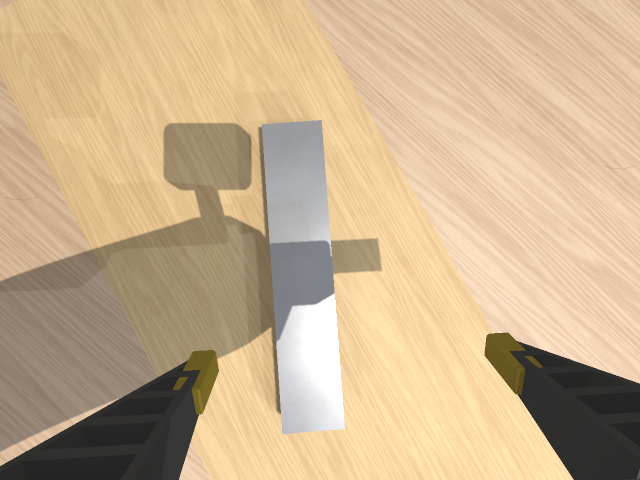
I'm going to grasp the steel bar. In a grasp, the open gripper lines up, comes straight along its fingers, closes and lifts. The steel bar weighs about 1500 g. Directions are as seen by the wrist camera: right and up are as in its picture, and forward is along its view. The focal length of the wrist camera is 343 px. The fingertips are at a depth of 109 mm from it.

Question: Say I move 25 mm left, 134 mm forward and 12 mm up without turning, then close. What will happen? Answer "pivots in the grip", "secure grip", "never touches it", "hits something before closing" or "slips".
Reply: secure grip

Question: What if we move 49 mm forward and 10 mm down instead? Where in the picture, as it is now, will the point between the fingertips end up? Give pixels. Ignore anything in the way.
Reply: (342, 338)

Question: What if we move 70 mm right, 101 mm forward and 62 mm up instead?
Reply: (451, 197)

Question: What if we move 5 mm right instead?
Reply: (366, 352)

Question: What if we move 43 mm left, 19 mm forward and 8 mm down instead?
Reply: (230, 357)
